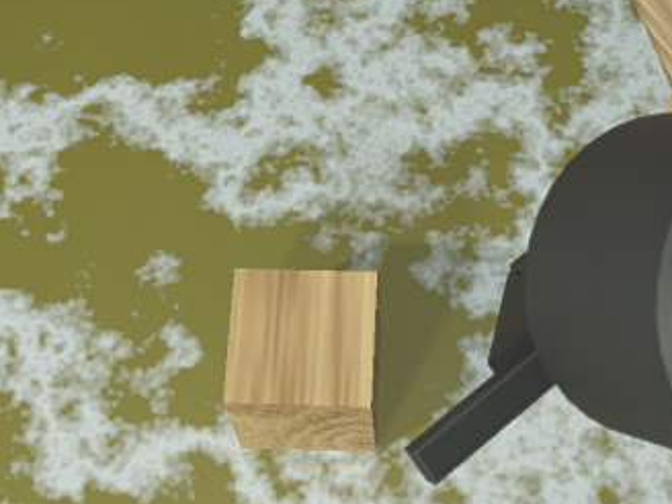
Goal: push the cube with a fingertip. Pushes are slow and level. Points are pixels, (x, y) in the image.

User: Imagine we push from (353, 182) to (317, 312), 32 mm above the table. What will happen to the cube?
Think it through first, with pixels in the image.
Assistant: In the image, it goes mostly down.
The center of mass is at (307, 362). Projected to the push's height, it's at (304, 350).
The push's line passes through the center of mass.
Pushing down, through the center of mass, slides it with almost no turn.
Answer: It slides along with almost no turn.
